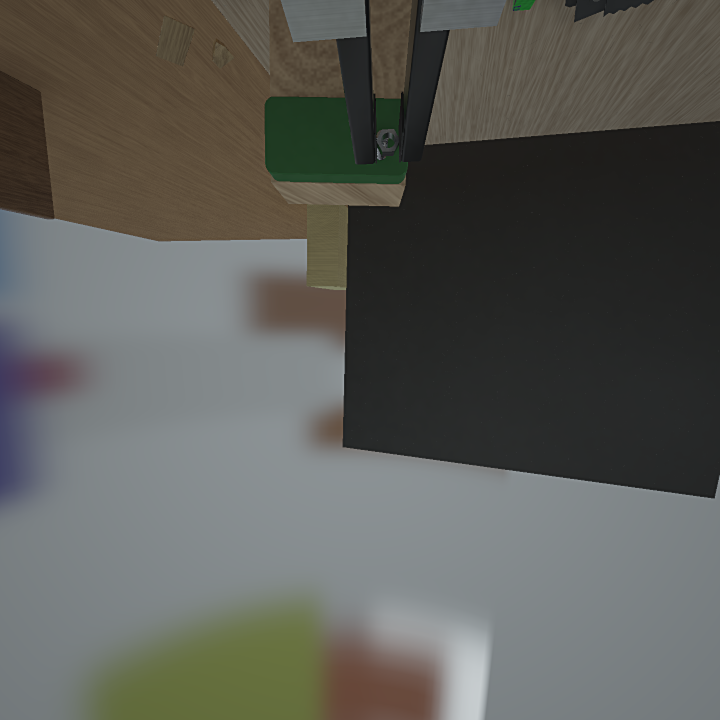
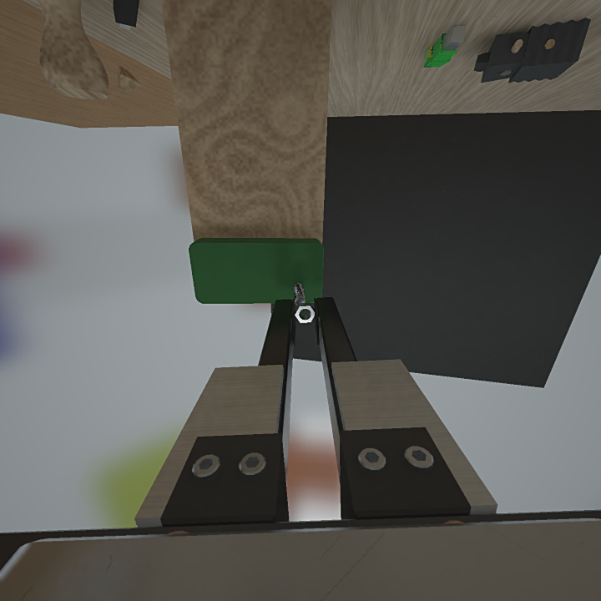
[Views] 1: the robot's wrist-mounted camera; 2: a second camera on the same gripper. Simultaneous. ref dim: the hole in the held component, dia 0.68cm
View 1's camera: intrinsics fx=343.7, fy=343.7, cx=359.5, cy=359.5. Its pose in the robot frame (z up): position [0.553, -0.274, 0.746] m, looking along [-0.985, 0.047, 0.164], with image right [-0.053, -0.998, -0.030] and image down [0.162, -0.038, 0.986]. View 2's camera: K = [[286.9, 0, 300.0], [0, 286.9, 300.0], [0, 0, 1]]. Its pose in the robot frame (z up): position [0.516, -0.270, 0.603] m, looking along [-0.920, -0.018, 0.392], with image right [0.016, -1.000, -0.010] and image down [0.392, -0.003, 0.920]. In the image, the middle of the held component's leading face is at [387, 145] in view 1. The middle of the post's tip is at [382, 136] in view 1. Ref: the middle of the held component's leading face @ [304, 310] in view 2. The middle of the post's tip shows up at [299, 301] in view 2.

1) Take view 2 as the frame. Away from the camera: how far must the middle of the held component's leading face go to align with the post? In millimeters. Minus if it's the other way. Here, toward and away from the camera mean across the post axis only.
-5.2
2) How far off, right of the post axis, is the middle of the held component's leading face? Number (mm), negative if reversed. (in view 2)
2.0
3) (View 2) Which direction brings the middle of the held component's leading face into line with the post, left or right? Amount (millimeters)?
2.0 mm left
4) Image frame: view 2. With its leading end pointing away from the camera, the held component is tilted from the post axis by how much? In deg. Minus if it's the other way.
1
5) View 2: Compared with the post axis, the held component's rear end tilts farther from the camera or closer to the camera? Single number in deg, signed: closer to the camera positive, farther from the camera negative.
1
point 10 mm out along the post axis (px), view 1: [383, 125]
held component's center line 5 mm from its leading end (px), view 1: [388, 140]
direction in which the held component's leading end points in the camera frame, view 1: [0.03, -0.14, 0.99]
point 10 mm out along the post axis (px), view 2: [300, 308]
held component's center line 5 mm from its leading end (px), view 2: [305, 314]
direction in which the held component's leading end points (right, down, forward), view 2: [-0.04, -0.37, 0.93]
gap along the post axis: 1.8 mm
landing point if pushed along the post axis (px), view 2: [304, 309]
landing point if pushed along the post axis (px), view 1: [387, 147]
